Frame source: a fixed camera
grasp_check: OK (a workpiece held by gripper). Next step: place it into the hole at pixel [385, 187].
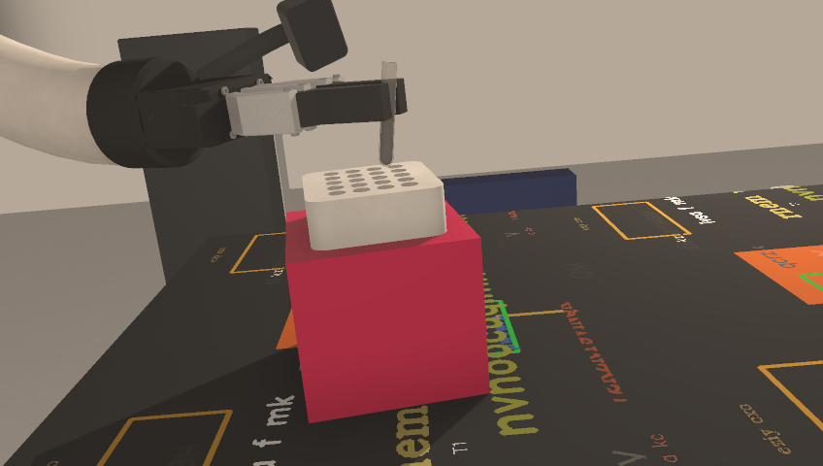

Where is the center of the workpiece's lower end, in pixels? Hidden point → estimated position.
(385, 166)

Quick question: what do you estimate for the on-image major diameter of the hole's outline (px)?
18 px

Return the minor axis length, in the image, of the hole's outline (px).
4 px

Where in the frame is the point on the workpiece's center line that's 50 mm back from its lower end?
(389, 72)

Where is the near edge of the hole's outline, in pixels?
(385, 189)

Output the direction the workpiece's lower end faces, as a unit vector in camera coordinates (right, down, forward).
[-0.04, 0.98, 0.22]

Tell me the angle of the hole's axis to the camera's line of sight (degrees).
77°

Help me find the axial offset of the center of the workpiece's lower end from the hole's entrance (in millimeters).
13 mm

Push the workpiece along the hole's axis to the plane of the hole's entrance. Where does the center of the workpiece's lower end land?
(388, 189)

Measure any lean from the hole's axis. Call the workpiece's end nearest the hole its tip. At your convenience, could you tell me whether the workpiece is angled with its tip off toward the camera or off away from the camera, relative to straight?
Toward

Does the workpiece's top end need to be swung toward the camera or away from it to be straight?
The top end needs to be swung toward the camera.

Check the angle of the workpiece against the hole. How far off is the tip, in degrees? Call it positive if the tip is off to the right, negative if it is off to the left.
-8°

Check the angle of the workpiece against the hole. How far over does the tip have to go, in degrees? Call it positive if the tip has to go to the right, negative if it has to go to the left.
+8°

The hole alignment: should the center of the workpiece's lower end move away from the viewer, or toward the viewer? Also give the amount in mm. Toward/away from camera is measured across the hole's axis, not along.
Unclear from this view: somewhere between 3 mm away and 14 mm away. A closer look or another angle would help.

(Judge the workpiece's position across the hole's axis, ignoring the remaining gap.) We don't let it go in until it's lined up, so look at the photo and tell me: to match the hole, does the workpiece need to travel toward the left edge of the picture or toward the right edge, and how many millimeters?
Toward the left edge, 1 mm

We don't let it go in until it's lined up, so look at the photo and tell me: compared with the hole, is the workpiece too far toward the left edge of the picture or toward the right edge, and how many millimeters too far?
Toward the right edge, 1 mm

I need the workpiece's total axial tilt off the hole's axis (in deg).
9°
